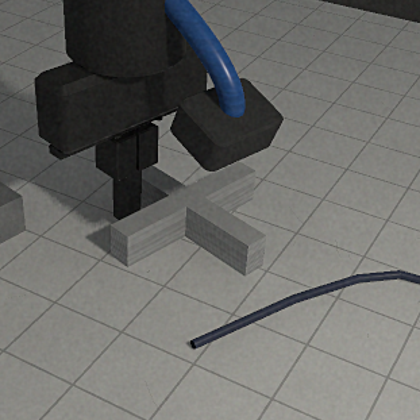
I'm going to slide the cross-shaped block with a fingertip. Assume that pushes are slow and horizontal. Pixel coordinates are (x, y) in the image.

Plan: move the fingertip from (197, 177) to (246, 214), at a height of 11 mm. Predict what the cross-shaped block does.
It slides, and turns clockwise by about 35° (seen from above).
